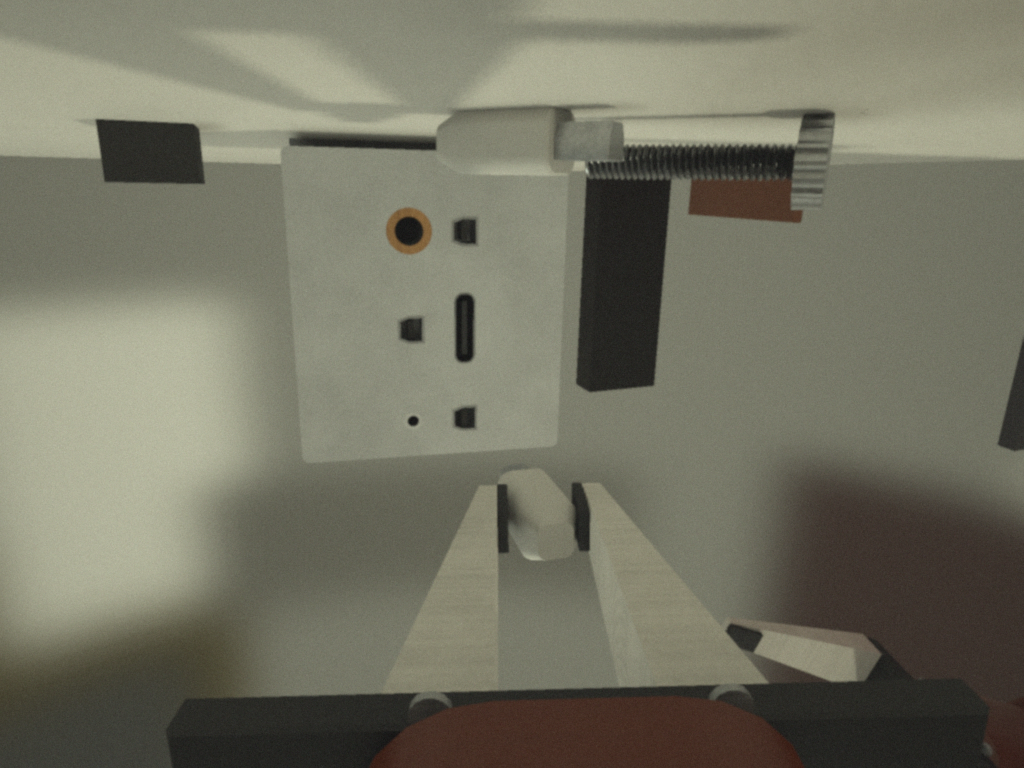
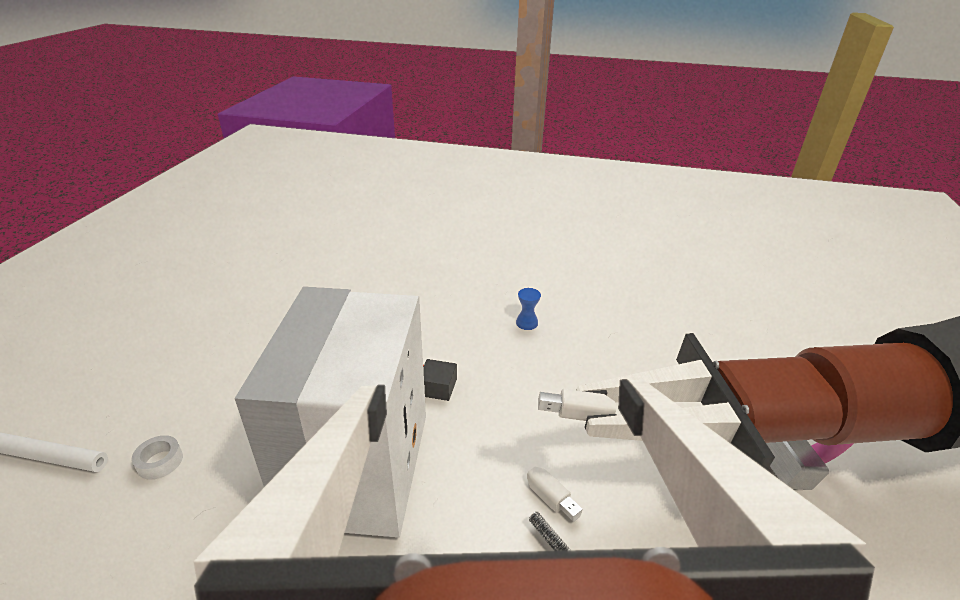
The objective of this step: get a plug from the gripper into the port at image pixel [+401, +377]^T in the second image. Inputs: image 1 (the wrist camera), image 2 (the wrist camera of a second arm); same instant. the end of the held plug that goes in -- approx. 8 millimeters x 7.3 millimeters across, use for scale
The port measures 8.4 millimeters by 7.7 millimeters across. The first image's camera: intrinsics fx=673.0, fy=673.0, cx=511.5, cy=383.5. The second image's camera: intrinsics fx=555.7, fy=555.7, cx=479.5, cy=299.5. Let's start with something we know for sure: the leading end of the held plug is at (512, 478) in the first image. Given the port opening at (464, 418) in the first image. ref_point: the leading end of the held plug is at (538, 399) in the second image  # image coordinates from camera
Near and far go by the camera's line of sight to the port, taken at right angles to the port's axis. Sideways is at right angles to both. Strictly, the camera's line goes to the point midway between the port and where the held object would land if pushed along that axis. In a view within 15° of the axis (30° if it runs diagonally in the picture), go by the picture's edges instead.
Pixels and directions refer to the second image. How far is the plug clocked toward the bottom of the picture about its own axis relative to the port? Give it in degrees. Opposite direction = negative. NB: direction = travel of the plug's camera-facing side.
2
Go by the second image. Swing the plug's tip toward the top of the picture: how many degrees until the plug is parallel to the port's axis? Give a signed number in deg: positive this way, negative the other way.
-4
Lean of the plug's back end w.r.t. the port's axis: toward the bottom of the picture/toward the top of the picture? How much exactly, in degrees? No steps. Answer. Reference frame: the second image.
Down, 4°
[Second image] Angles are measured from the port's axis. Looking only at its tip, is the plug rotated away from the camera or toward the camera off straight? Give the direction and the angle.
Toward the camera, 4°
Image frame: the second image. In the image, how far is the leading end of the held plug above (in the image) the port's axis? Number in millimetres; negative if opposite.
-6.8
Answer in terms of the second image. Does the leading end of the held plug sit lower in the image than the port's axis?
Yes
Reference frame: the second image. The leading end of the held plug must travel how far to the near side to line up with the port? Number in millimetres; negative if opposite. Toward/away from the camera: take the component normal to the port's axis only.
5.7
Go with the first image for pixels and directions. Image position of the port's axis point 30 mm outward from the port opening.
(479, 447)
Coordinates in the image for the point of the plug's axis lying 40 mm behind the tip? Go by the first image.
(554, 538)
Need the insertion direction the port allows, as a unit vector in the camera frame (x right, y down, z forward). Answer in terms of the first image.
[-0.23, -0.28, 0.93]
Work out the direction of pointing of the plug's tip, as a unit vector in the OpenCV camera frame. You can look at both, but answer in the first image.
[-0.22, -0.19, 0.96]
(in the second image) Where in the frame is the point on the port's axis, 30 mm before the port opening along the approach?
(455, 381)
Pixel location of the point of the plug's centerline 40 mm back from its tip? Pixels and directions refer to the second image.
(611, 409)
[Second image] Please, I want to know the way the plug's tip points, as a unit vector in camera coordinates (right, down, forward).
[-0.99, -0.13, 0.00]
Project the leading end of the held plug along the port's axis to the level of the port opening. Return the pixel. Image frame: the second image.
(402, 390)
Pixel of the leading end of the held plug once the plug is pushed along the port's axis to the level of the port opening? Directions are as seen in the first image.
(466, 395)
